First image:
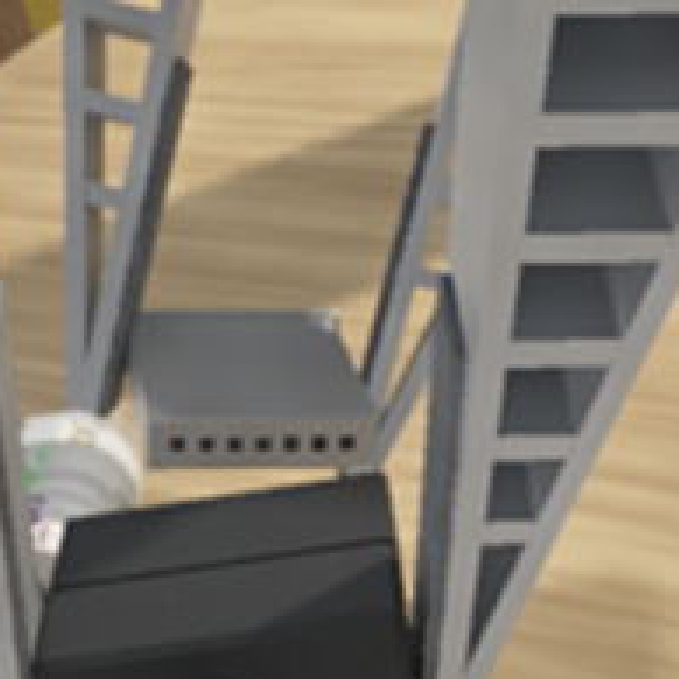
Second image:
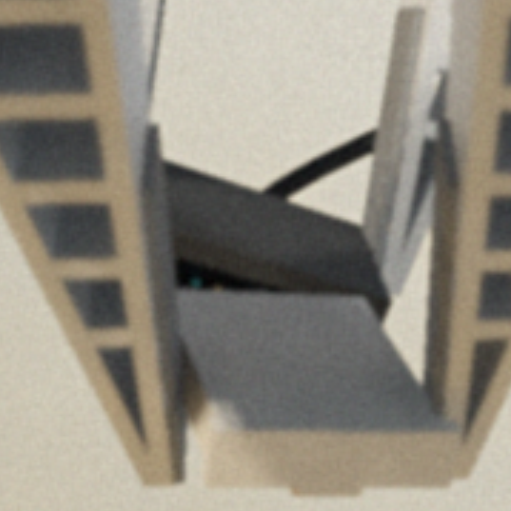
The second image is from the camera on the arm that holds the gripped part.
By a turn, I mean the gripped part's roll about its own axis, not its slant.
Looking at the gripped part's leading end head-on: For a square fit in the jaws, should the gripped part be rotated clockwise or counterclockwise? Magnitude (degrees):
clockwise, 10°
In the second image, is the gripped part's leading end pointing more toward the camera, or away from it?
away
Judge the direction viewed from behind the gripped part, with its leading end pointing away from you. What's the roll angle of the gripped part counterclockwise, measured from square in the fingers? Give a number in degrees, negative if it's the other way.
-10
